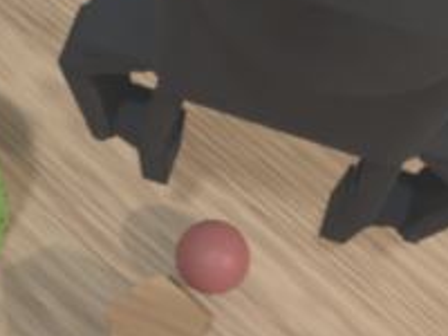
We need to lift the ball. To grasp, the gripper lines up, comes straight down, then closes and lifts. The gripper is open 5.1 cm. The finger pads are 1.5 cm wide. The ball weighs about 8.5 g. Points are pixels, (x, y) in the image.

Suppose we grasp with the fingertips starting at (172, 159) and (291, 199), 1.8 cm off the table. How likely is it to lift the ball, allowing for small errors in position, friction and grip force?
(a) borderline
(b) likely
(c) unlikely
c
